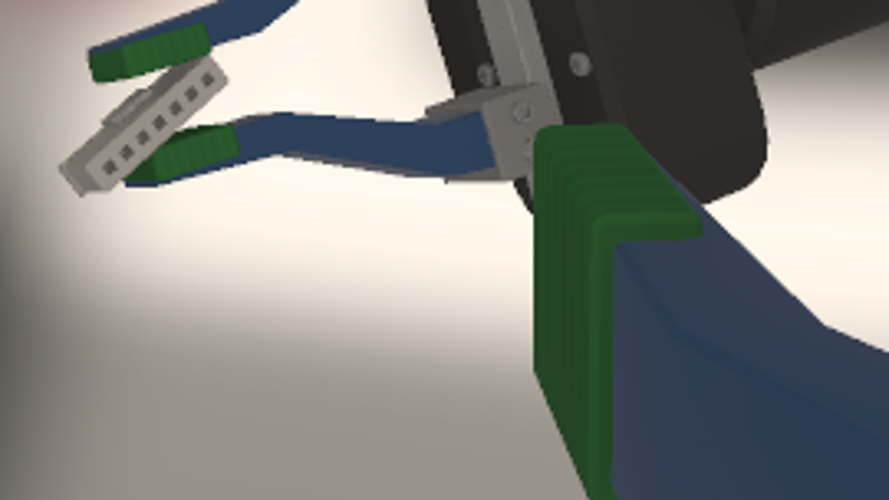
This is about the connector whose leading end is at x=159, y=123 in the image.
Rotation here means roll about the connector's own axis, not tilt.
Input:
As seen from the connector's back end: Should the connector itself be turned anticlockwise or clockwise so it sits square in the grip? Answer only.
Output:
Anticlockwise

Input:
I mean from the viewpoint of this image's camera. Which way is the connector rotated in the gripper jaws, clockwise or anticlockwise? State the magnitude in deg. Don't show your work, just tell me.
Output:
Anticlockwise, 23.6°
